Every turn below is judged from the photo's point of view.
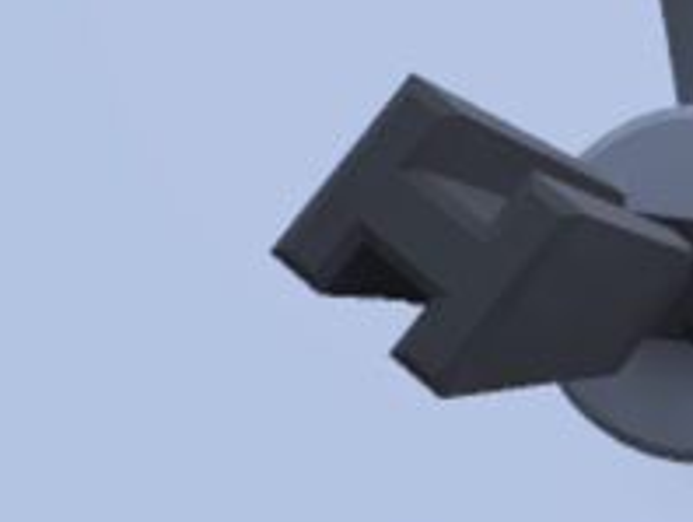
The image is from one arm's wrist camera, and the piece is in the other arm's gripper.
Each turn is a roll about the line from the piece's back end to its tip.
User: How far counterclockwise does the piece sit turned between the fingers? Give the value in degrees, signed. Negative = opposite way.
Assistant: -31
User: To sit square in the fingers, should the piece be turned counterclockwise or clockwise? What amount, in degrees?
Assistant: 31° counterclockwise
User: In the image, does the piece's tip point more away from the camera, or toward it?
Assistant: toward
